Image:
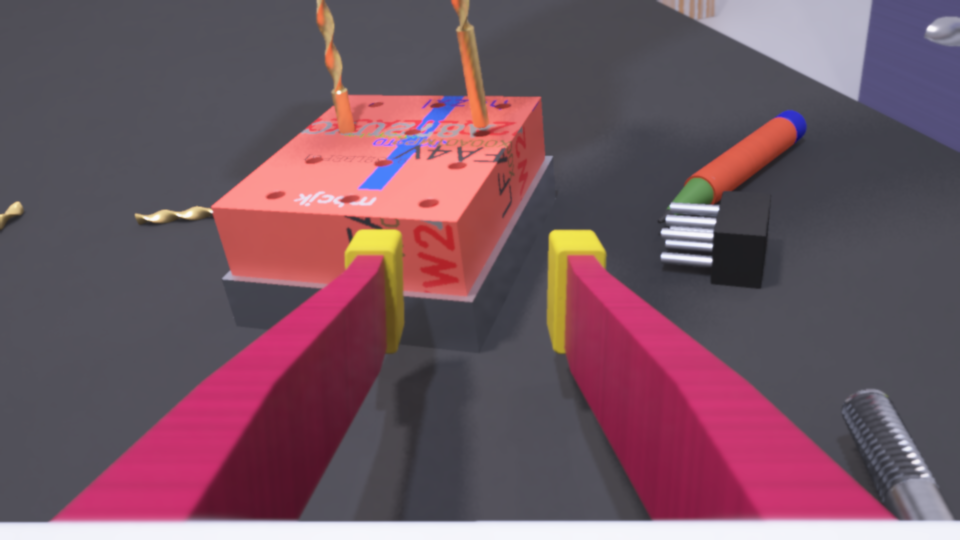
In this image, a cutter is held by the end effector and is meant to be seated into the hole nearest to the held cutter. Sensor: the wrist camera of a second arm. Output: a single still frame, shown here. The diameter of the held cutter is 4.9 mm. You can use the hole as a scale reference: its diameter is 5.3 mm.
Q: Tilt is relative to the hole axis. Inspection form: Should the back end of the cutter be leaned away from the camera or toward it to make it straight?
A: The back end should be leaned 3° away from the camera.
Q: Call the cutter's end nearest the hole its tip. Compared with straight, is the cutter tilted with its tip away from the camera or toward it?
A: It's tilted with its tip away from the camera.
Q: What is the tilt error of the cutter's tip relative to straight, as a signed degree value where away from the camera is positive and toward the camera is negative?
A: +3°
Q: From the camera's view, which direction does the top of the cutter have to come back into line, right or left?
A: Right
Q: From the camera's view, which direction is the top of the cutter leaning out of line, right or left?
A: Left
